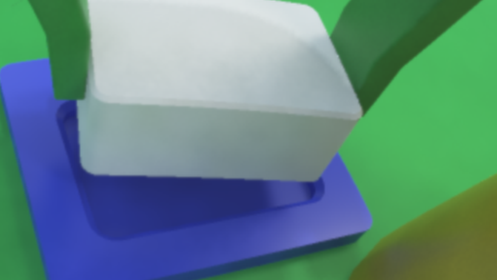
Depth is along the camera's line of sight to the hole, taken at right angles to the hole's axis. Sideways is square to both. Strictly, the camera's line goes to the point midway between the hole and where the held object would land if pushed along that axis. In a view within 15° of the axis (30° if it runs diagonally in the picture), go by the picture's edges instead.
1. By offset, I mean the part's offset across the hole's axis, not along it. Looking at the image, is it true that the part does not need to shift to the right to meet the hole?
No
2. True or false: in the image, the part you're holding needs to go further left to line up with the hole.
False
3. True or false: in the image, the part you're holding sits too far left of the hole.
True
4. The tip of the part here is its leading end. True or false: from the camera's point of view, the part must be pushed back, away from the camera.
False
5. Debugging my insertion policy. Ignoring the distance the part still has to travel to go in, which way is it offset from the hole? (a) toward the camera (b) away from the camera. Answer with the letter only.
b
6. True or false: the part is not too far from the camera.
False
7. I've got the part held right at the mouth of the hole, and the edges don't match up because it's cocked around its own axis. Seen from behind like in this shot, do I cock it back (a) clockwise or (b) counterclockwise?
b
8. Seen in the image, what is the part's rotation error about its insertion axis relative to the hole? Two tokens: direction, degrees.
clockwise 12
